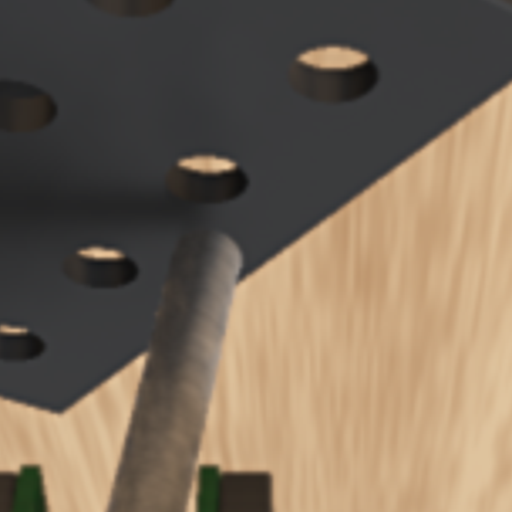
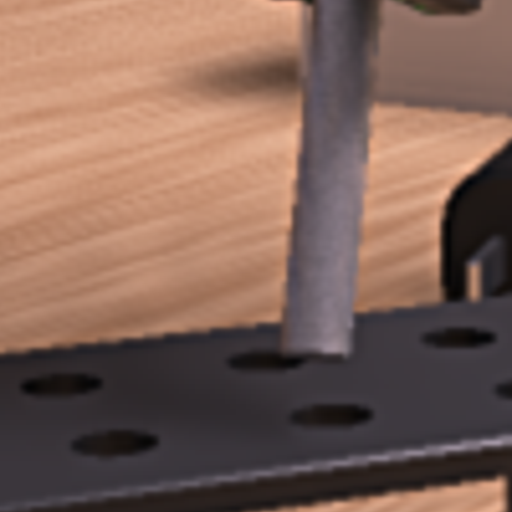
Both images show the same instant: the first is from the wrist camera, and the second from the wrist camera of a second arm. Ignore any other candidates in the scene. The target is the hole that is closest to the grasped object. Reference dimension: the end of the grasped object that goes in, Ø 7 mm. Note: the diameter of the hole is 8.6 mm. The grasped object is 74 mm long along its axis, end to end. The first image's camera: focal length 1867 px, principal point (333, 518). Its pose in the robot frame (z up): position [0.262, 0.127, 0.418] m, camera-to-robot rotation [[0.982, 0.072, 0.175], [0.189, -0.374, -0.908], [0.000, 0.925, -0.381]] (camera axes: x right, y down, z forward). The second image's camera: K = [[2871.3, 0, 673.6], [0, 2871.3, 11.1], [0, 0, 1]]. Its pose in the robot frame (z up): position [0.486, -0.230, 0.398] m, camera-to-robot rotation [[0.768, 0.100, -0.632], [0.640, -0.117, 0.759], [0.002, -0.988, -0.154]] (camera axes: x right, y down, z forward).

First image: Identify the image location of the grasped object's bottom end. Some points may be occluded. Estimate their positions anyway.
(207, 254)
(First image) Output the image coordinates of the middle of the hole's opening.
(206, 181)
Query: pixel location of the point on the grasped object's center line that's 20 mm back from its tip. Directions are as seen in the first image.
(175, 388)
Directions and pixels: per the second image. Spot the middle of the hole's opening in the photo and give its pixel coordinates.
(331, 415)
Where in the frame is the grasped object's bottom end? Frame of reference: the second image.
(313, 358)
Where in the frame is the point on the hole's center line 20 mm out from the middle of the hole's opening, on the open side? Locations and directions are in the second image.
(328, 222)
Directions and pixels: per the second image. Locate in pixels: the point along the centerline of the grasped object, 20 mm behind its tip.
(332, 160)
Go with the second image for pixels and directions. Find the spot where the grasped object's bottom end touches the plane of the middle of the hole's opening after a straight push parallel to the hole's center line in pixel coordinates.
(314, 423)
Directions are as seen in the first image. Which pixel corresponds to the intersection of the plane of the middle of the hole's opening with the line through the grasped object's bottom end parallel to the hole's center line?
(209, 197)
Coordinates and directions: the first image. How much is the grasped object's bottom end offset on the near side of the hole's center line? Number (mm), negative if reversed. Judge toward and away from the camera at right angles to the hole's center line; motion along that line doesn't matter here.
-3
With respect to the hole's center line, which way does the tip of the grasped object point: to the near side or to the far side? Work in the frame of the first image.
Far side
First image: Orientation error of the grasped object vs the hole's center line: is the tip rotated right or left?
Right
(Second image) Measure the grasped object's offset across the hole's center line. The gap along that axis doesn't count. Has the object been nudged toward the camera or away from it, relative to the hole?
Toward it
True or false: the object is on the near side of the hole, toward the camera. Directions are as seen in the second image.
True
